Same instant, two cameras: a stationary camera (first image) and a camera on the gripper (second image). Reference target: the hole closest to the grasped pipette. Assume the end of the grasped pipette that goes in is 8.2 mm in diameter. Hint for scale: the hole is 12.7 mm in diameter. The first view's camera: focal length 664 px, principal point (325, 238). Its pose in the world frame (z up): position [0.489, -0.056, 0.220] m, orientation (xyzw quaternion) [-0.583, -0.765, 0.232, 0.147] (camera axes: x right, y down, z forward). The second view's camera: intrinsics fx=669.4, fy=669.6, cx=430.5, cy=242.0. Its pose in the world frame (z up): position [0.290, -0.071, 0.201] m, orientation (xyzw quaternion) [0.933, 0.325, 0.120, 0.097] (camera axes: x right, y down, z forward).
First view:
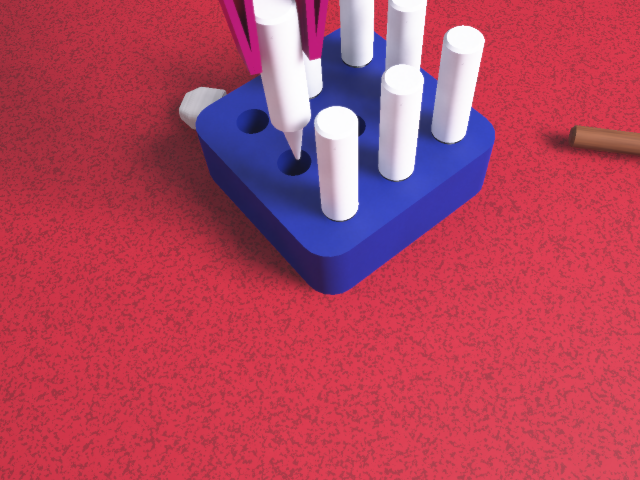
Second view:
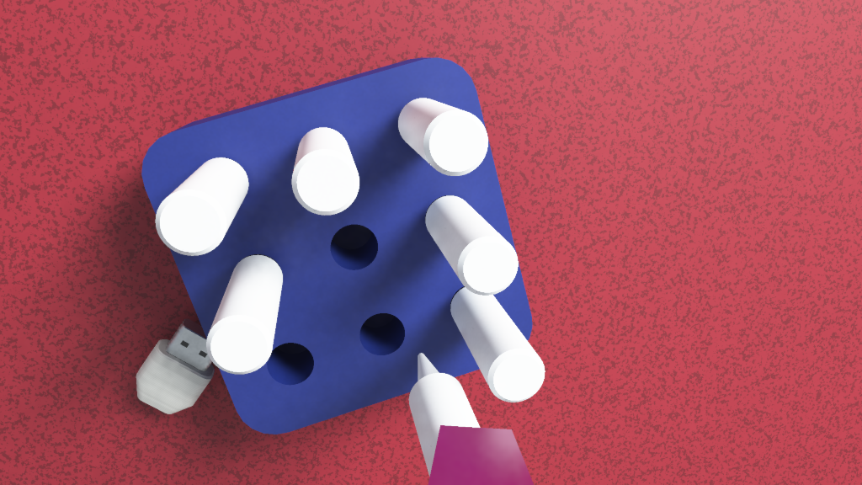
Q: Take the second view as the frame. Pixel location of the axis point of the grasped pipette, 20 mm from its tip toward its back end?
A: (435, 394)

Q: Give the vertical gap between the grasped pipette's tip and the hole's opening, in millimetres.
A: 13

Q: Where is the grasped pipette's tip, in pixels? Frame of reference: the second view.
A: (421, 355)

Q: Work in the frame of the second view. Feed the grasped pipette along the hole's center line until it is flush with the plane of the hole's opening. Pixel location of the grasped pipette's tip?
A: (414, 335)

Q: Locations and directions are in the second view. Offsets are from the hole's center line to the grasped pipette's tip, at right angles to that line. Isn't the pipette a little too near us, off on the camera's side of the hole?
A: No

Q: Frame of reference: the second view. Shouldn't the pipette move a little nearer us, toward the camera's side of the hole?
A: Yes

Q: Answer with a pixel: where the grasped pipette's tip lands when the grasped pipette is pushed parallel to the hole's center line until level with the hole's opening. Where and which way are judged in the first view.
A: (300, 180)

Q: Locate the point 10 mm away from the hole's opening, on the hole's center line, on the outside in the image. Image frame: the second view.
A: (386, 349)

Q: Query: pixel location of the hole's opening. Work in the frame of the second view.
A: (382, 334)

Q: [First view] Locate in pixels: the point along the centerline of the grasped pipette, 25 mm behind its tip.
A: (289, 108)

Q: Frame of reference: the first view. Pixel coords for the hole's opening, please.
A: (294, 162)

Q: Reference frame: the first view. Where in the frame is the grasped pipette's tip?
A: (297, 157)

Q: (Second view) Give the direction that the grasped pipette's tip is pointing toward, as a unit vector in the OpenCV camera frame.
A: [-0.18, -0.29, 0.94]

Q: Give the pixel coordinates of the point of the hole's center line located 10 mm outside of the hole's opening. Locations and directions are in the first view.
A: (291, 144)

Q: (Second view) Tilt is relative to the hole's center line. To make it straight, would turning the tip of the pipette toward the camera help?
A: No

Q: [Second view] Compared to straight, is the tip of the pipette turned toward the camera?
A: Yes

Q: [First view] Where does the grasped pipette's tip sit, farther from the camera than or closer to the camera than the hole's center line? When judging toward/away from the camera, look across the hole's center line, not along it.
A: Closer
